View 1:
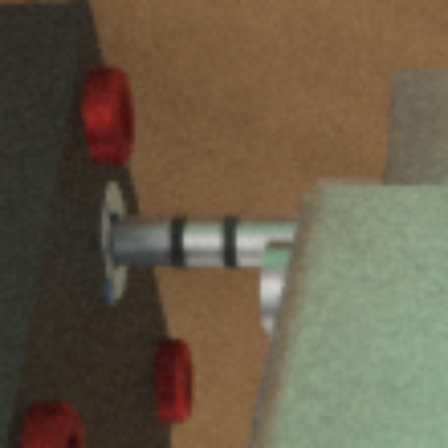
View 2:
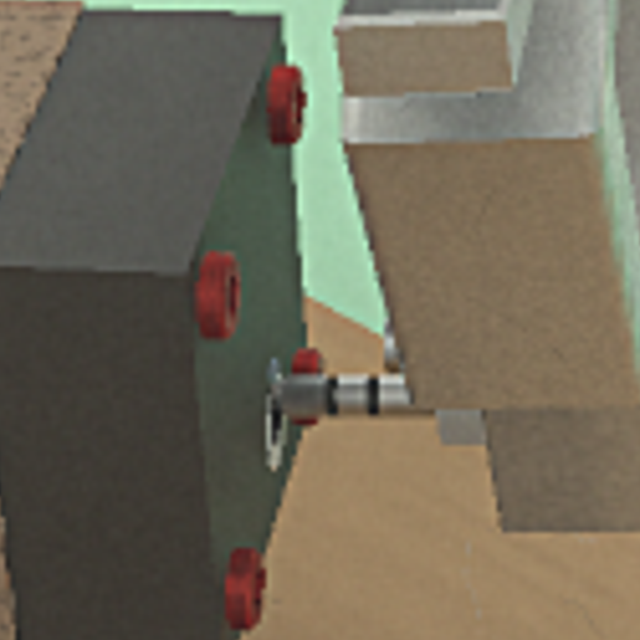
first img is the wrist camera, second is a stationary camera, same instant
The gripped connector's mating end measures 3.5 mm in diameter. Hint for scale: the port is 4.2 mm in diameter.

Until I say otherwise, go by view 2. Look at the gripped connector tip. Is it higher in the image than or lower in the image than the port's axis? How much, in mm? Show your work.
Tip at (280, 397), port at (275, 421)
Gap along the axis ≈ 0.2 mm
Pushed straight in, it lands at (277, 397)
Its miss has a component of 23.8 px up in the image
Scale that way ≈ 11.92 px/mm
Offset = 23.8 / 11.92 = 2.0 mm
Answer: Higher, 2.0 mm
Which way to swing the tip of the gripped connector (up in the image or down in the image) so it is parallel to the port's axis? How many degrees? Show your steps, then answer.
Tip at (280, 397)
10 mm back along its center line: (397, 396)
If it were straight, that would be at (397, 403)
The difference has a component of 7.3 px up in the image
At about 12.01 px/mm, that's 7.3 / 12.01 = 0.6 mm
Its rear end leans asin(0.6 / 10) = 3° that way, so its tip points down in the image
Answer: Up, 3°
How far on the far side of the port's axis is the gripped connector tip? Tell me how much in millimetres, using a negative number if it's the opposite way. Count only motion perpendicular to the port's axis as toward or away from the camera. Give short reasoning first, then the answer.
View 2: tip at (280, 397), port at (275, 421)
View 1: tip at (112, 241), port at (114, 239)
Let g be the gap along the axis, d the offset away from view 2's camera, and s the offset downward in view 2
s ≈ -2.0 mm
In view 2 it looks 0.3 mm out along the axis: 0.98 g + 0.19 d = 0.3
In view 1 it looks 0.2 mm across the axis (down is positive): -0.98 d - 0.2 s = 0.2
Solving: g = 0.3 mm, d = 0.2 mm
Answer: 0.2
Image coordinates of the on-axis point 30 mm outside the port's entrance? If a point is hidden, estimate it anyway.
(633, 439)
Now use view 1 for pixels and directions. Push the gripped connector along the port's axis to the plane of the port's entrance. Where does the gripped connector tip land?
(108, 241)
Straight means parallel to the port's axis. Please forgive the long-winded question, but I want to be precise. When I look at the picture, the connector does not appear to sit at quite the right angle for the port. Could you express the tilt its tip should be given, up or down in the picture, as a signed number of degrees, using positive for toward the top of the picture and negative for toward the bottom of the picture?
-3°
